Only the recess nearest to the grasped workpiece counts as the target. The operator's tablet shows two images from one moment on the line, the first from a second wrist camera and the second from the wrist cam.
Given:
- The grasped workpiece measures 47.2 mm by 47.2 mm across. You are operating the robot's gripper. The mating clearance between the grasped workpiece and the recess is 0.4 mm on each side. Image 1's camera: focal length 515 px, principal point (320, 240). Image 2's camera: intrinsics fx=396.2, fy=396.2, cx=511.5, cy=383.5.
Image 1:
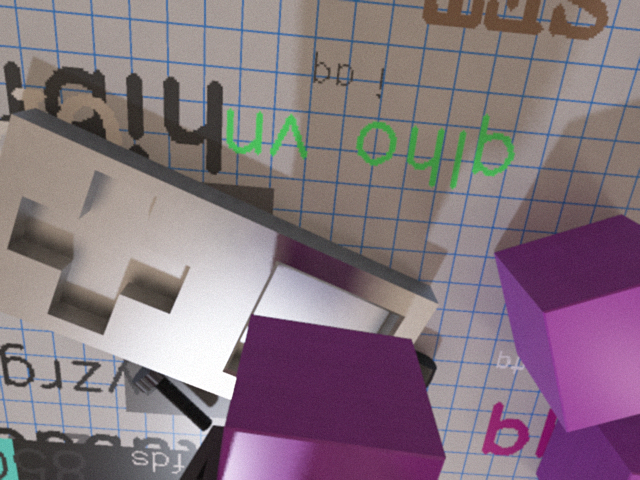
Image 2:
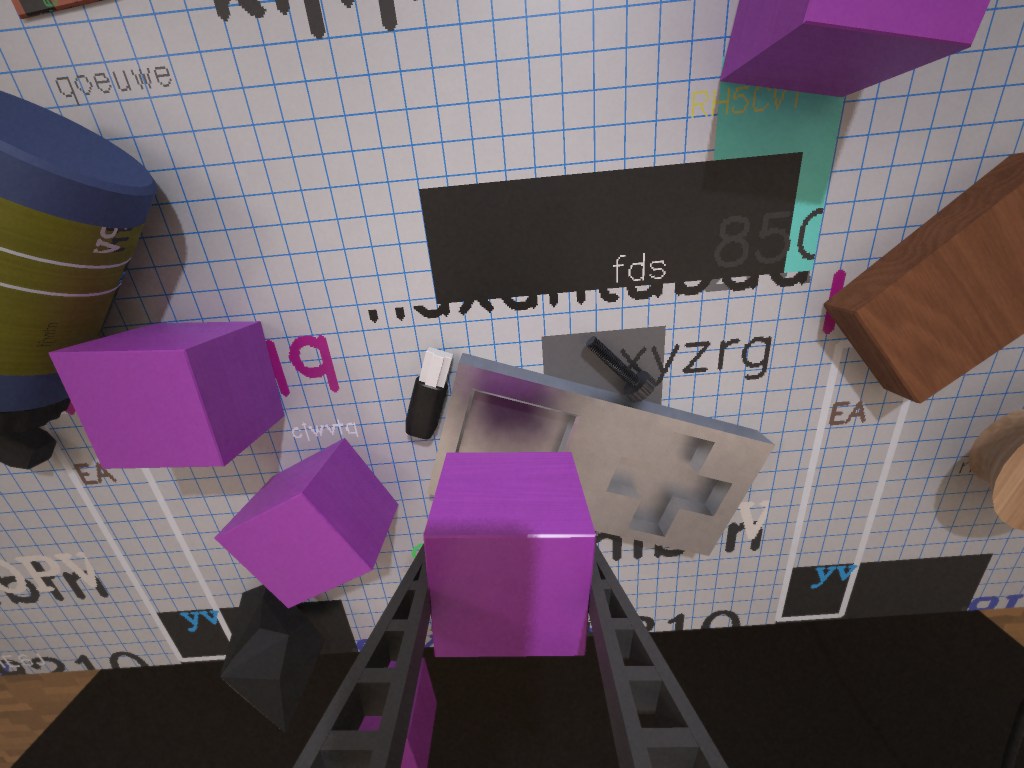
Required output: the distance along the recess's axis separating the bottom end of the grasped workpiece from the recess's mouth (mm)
32 mm
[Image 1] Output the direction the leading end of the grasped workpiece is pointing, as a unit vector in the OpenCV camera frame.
[0.00, -0.39, 0.92]
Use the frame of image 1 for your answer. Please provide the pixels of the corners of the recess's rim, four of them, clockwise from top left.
(278, 265), (400, 318), (340, 414), (226, 370)
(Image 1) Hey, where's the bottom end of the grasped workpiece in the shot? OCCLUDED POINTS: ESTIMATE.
(317, 390)
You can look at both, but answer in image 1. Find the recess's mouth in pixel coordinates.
(311, 345)
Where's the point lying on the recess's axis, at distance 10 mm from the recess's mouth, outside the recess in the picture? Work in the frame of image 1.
(311, 360)
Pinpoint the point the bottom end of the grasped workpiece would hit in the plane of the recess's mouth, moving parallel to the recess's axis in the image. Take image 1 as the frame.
(317, 333)
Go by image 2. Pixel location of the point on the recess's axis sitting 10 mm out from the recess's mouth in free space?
(512, 461)
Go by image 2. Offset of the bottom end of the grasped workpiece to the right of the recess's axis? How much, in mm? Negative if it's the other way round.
-1
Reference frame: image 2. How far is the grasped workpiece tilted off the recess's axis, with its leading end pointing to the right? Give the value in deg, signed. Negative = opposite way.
0
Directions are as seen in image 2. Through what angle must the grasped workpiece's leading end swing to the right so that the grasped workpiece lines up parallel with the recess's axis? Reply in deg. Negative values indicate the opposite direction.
0
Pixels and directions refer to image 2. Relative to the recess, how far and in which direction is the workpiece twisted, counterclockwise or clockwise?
It's twisted 16° counterclockwise.
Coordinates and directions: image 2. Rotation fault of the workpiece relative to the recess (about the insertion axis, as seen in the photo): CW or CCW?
CCW
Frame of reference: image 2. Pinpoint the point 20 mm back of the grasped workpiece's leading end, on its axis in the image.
(509, 539)
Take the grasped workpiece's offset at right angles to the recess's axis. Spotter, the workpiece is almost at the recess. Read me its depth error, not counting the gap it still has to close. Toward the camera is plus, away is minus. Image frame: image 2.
-5 mm
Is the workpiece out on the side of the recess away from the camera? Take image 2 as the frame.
Yes
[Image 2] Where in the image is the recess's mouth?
(512, 449)
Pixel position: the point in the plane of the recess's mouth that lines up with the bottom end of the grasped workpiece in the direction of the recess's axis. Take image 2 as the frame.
(509, 459)
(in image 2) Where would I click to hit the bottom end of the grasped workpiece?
(509, 503)
